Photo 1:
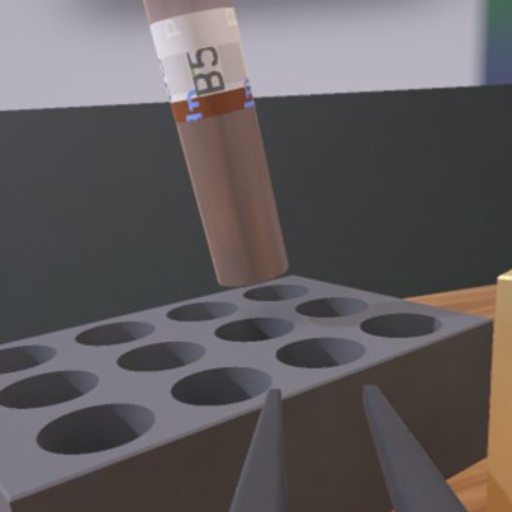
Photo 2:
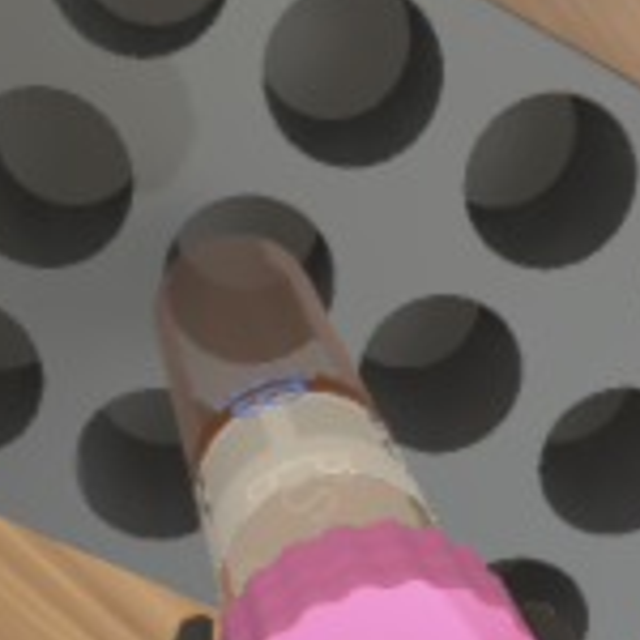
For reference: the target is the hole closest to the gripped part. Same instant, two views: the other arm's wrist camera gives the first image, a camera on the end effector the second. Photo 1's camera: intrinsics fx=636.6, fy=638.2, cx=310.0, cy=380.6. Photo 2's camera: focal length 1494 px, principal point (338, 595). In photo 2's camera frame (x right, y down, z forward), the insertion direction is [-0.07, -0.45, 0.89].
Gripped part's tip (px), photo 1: (254, 276)
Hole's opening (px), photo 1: (254, 329)
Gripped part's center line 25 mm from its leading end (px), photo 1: (236, 201)
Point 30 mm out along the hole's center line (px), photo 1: (246, 241)
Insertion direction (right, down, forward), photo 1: [0.06, 0.92, 0.38]
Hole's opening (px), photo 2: (249, 281)
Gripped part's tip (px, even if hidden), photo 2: (233, 311)
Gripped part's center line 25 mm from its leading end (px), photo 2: (259, 378)
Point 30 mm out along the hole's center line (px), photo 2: (253, 337)
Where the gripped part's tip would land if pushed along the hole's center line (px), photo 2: (232, 279)
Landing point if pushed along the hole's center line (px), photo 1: (258, 326)

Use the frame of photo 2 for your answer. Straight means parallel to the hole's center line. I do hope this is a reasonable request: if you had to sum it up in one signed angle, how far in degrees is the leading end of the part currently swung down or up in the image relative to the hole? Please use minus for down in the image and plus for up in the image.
+5°

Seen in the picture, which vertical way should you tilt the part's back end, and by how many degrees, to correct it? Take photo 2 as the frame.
Up, 5°

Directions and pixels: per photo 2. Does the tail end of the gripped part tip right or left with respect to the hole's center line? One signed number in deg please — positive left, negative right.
-7

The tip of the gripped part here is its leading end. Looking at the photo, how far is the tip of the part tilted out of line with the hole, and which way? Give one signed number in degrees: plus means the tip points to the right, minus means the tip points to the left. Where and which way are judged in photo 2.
-7°

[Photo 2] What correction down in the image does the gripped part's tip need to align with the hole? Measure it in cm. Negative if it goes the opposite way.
0.03

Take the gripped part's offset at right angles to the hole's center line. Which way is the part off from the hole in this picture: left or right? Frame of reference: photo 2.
left

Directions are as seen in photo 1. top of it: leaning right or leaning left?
left

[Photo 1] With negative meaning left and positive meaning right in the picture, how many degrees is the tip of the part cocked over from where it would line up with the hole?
8°

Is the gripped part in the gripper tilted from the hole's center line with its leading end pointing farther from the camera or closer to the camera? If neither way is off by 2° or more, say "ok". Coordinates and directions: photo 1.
Farther

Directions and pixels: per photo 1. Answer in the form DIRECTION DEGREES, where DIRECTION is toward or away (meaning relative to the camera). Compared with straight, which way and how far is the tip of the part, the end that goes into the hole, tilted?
away 4
